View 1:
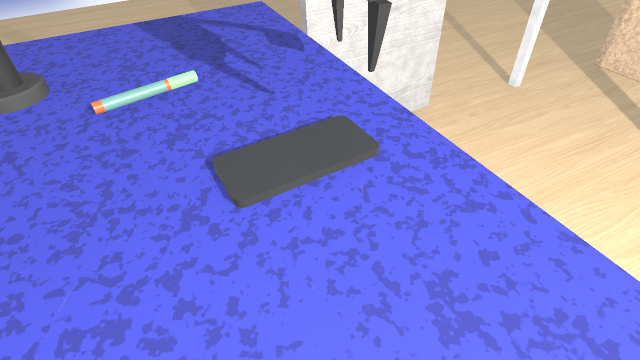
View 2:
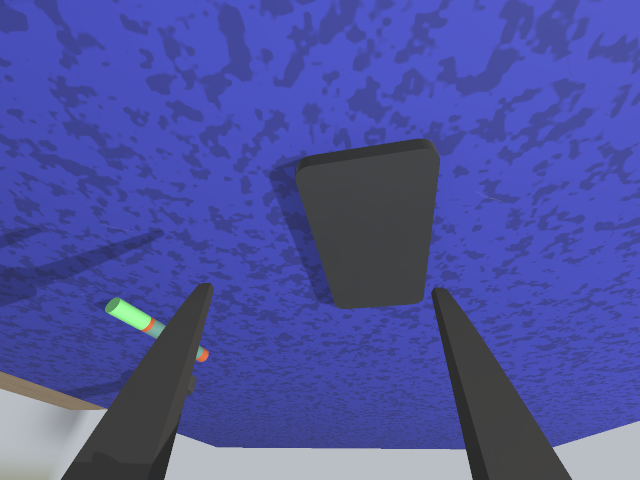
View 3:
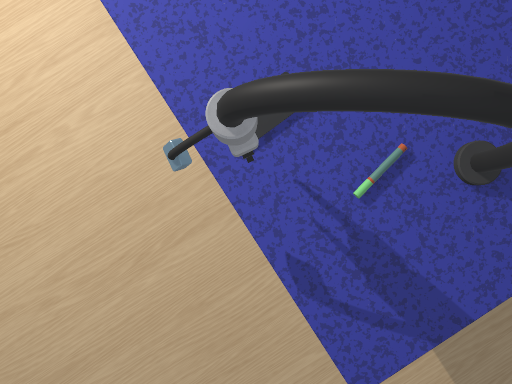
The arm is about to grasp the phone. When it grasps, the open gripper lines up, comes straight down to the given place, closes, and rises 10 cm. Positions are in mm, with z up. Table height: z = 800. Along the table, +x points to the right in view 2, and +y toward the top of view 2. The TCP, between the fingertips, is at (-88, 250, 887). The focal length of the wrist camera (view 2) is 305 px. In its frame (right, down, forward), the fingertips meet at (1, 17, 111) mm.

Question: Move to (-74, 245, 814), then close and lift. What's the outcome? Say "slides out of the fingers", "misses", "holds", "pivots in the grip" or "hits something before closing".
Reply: misses

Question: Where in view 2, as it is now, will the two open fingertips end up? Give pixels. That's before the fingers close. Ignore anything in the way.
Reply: (276, 172) and (427, 174)

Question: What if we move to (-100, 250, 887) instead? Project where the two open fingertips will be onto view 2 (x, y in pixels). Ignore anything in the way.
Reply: (181, 285) and (400, 289)

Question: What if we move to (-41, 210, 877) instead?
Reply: (338, 314) and (504, 318)
